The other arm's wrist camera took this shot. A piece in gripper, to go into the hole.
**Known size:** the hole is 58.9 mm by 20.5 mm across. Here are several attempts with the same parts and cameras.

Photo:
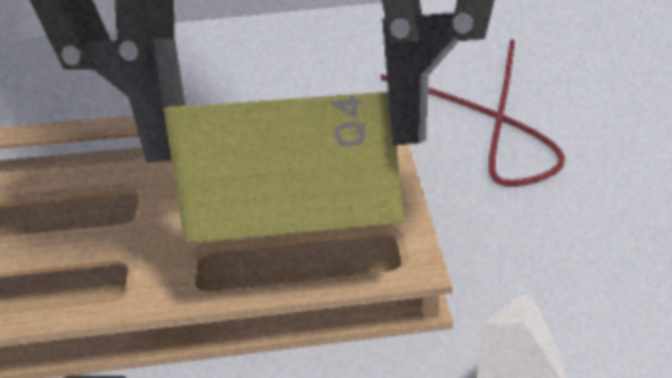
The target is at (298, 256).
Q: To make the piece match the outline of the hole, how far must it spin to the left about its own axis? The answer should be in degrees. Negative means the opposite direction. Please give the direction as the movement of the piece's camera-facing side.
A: -1
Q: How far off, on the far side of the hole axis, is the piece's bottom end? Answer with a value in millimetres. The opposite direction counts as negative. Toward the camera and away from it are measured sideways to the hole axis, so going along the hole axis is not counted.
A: -13.4
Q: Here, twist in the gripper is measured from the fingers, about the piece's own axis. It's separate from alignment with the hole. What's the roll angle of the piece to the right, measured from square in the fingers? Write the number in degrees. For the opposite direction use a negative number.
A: 14
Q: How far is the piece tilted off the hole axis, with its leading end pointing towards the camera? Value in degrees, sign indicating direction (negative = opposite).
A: 26

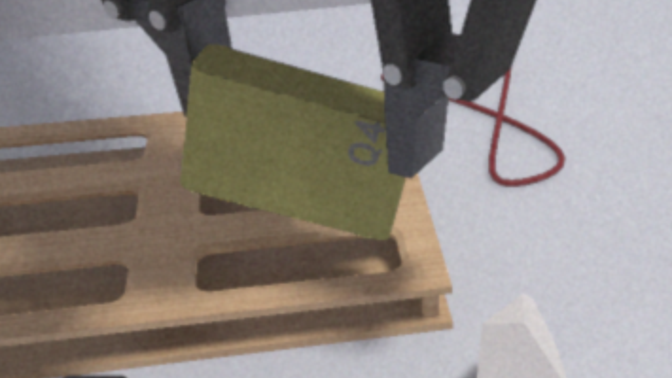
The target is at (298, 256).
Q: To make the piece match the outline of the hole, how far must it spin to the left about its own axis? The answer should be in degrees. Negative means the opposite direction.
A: -14
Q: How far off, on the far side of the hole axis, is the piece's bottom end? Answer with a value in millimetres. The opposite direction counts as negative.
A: -4.4
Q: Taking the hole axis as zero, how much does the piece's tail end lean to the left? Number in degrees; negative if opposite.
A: -16
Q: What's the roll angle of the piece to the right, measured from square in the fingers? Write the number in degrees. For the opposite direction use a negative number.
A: 26

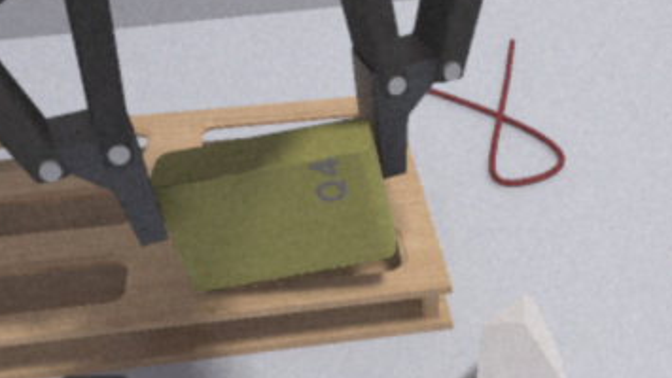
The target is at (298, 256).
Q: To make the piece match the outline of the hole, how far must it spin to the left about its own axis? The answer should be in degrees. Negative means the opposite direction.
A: -6
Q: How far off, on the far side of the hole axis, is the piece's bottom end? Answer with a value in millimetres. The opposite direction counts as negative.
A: -9.4
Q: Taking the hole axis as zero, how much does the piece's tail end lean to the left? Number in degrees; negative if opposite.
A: 9
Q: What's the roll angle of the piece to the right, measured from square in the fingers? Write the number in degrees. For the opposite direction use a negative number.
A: -20

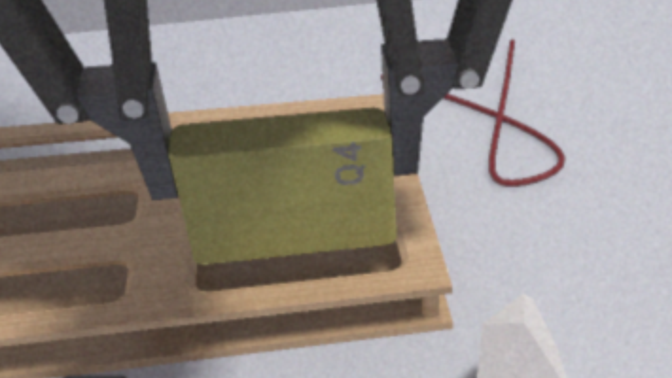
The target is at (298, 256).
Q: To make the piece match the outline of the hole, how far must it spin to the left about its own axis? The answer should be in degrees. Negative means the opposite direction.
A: 0
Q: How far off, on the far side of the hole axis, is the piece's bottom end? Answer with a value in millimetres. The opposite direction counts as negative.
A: 0.0
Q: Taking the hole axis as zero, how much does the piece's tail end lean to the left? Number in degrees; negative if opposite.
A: 0
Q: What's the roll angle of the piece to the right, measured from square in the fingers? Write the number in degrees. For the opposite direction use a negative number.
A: 0
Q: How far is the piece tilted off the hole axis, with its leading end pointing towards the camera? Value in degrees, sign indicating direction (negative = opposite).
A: 0

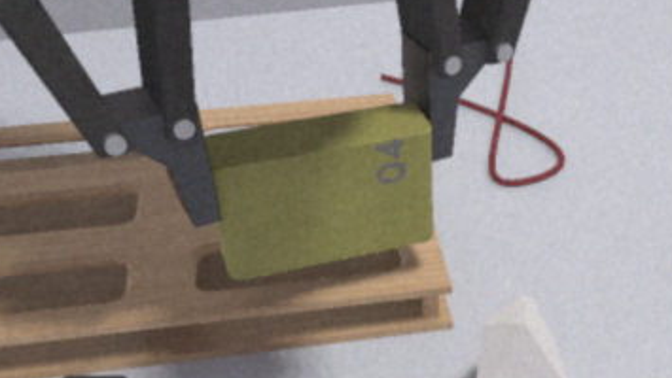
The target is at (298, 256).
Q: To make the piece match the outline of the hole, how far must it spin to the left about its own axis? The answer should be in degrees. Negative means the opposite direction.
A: 9
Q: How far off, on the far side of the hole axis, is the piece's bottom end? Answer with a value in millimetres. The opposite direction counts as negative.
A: -10.6
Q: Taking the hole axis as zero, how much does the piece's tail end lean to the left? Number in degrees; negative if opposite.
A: 0
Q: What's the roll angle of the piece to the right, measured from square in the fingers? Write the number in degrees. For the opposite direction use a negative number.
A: -9
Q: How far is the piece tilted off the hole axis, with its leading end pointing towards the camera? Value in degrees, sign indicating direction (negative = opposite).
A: 0

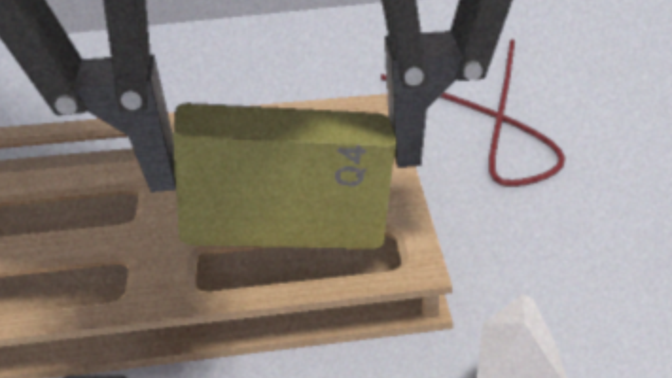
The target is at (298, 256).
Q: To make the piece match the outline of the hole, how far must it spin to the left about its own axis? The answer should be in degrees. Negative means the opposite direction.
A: 0
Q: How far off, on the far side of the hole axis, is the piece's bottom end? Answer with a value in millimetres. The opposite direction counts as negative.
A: 2.7
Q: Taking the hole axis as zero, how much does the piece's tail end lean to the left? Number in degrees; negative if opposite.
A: -9
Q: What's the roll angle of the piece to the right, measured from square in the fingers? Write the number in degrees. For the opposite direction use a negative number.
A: 0

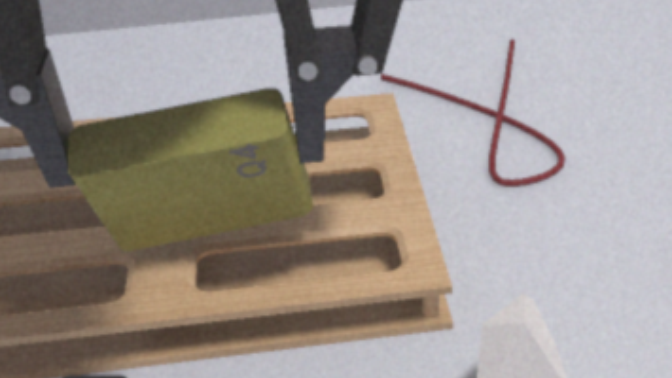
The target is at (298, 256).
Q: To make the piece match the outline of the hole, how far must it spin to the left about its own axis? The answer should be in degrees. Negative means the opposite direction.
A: 0
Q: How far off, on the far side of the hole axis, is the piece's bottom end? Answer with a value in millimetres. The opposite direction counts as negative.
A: 14.8
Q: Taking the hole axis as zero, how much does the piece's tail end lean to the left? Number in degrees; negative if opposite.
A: 9
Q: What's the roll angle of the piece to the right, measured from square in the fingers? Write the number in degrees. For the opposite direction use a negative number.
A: 1
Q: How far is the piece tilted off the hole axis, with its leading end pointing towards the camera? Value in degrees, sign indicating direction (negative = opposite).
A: -19

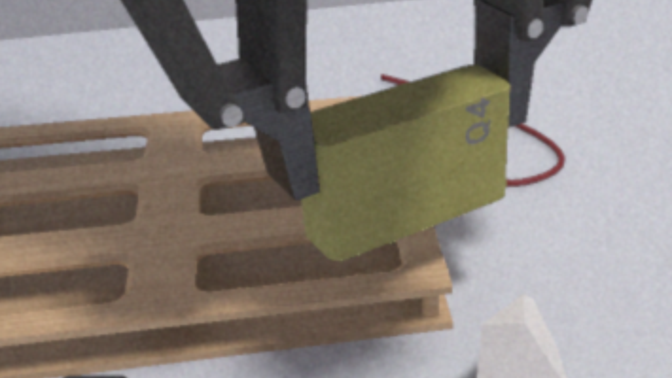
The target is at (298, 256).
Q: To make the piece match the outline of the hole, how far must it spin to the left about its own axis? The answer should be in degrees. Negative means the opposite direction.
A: 24
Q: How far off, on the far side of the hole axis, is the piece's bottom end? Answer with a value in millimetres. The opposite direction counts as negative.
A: -8.1
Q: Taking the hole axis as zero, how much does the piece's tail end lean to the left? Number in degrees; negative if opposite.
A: 0
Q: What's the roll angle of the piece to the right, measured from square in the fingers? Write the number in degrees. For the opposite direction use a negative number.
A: 0
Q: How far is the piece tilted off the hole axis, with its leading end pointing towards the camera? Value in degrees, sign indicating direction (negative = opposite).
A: 0
